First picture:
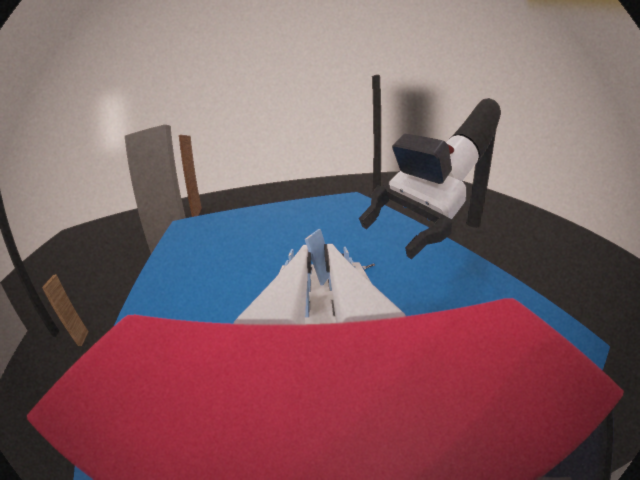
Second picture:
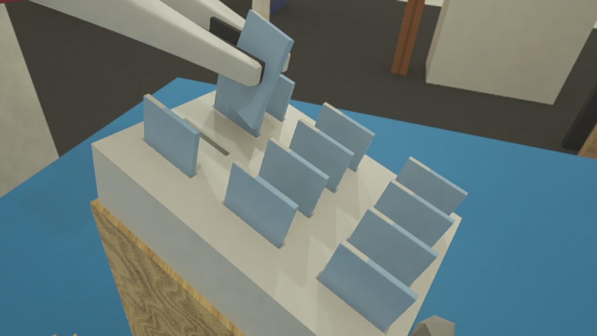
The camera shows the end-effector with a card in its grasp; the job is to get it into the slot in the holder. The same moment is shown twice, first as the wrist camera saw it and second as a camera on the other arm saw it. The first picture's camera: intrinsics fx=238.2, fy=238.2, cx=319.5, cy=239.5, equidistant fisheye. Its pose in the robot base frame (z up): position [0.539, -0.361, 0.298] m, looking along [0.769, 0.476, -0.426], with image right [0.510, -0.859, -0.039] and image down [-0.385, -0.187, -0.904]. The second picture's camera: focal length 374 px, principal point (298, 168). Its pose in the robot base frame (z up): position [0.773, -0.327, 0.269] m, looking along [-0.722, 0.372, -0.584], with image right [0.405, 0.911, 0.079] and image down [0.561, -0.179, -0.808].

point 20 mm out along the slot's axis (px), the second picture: (211, 94)
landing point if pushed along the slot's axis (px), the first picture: (328, 300)
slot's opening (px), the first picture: (334, 306)
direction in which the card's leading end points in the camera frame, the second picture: [-0.41, 0.79, 0.46]
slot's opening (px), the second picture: (205, 136)
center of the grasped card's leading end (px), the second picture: (237, 110)
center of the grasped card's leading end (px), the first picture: (327, 277)
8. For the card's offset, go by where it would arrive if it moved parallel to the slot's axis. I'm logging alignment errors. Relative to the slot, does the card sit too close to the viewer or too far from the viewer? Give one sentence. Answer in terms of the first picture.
It sits too far from the viewer.
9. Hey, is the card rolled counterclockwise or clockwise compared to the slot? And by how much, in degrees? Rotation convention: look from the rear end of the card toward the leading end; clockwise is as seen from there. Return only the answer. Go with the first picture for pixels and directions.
clockwise, 21.0 degrees
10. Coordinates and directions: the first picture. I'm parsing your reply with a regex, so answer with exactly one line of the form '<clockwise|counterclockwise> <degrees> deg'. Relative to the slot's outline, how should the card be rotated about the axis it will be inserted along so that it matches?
counterclockwise 21.0 deg
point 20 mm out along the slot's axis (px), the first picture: (333, 279)
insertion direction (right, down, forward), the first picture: [0.04, 0.98, 0.20]
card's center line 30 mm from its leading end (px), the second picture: (268, 30)
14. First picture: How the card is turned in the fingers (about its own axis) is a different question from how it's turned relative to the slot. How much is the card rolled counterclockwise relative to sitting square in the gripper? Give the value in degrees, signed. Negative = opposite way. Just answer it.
-21.0
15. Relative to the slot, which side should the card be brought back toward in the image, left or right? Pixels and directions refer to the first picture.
Right
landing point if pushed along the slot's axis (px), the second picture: (229, 146)
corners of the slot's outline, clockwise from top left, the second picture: (181, 121), (185, 119), (230, 152), (226, 155)
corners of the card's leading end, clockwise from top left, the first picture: (331, 270), (333, 270), (323, 285), (320, 285)
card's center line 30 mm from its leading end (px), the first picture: (313, 236)
